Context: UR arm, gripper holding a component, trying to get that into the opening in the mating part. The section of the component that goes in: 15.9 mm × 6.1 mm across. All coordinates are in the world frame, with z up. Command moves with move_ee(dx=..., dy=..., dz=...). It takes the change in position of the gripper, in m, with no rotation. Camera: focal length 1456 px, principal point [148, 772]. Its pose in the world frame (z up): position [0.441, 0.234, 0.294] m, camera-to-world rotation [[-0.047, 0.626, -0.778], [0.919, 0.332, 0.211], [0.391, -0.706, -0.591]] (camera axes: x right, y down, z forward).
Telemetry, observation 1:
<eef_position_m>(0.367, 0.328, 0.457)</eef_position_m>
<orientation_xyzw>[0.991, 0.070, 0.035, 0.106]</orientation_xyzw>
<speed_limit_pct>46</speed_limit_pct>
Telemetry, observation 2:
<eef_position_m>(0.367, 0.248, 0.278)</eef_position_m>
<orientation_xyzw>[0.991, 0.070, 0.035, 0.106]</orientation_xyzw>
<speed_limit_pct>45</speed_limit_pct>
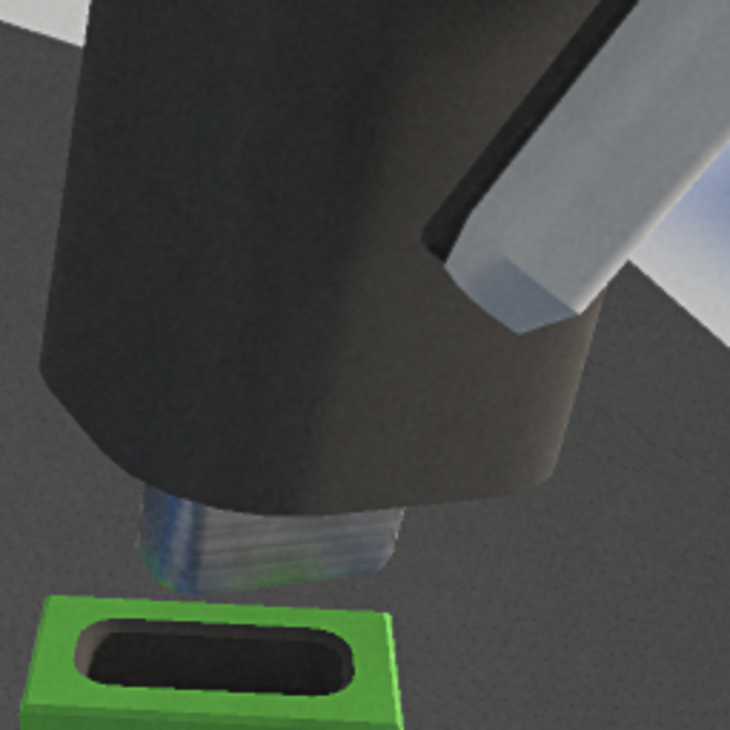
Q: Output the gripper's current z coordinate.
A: 0.278 m
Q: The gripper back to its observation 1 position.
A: move_ee(dx=0.000, dy=0.080, dz=0.179)
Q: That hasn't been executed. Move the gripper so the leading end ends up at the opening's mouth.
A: move_ee(dx=0.001, dy=0.000, dz=-0.007)
